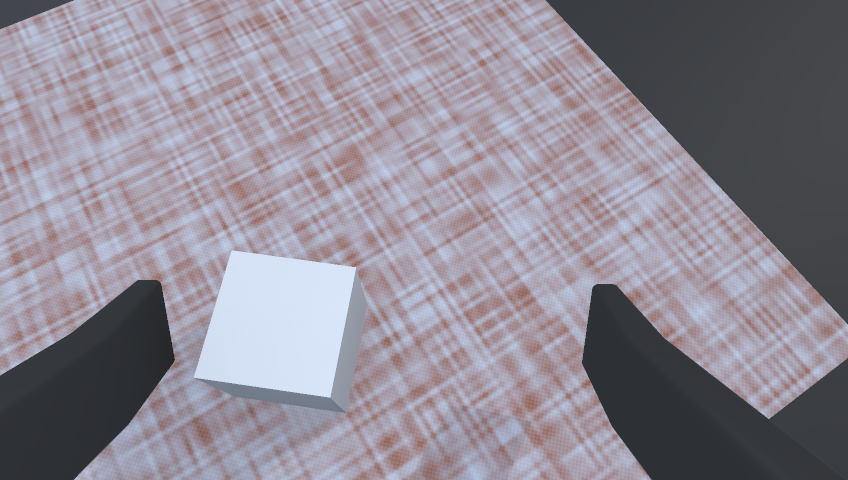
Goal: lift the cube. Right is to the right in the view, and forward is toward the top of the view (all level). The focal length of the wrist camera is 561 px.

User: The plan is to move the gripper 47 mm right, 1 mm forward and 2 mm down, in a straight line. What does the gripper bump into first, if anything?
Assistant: The cube

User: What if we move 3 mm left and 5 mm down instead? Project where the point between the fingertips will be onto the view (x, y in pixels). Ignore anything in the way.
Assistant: (369, 329)
